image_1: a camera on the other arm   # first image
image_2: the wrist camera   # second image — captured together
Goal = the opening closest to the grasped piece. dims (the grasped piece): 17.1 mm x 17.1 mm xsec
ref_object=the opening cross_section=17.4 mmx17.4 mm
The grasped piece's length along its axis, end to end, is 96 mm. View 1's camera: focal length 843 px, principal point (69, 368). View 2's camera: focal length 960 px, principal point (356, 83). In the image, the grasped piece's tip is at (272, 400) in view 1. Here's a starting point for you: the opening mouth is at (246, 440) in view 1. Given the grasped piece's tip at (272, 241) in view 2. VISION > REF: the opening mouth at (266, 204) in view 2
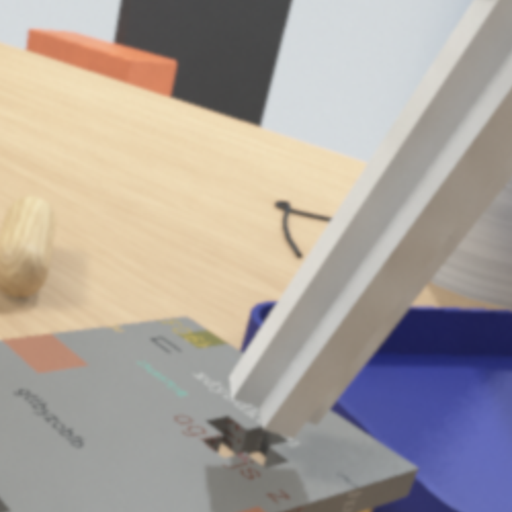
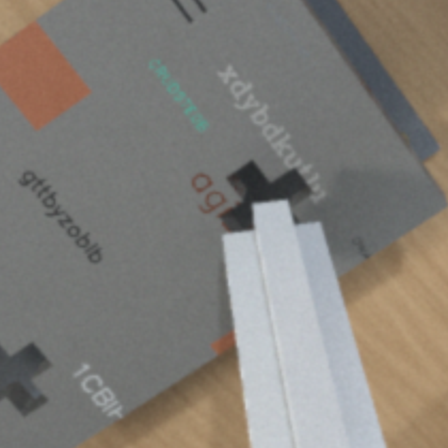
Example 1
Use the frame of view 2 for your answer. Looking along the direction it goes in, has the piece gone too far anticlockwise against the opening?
No
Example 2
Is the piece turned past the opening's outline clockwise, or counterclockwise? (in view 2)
clockwise
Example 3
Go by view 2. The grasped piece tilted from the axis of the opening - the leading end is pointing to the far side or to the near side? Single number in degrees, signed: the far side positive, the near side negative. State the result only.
-11.6
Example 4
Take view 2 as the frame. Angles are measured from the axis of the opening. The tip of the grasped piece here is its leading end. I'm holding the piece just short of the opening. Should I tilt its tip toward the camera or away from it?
Away from the camera.
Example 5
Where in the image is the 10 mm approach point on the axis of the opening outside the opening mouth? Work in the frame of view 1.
(259, 395)
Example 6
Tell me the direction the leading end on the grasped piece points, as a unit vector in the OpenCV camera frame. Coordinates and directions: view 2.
[-0.20, -0.46, 0.86]
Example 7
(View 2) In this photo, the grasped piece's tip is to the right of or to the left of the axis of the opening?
Right
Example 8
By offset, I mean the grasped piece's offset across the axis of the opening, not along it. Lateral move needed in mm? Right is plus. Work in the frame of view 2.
-2.5 mm
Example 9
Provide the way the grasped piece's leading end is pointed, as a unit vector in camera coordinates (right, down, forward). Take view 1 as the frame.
[-0.33, 0.70, 0.64]
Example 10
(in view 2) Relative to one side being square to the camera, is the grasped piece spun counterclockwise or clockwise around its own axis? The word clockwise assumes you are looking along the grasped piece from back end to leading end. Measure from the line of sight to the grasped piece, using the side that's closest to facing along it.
Clockwise
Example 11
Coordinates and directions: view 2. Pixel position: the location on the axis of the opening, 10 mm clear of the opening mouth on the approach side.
(262, 225)
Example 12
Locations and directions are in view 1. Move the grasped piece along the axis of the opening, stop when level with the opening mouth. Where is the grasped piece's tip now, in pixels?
(258, 449)
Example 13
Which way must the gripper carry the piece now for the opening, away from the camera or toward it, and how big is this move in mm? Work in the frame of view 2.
Toward the camera, 2.3 mm.
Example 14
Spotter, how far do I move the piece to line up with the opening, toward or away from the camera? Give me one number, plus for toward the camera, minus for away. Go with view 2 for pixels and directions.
+2.3 mm
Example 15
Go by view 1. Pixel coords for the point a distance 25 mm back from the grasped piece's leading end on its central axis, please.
(345, 299)
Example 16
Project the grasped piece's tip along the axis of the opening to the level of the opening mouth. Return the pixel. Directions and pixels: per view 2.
(277, 218)
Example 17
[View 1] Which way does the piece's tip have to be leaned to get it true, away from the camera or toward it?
Toward
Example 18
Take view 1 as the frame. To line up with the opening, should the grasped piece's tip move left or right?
Left
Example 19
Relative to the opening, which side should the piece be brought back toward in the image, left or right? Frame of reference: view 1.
Left
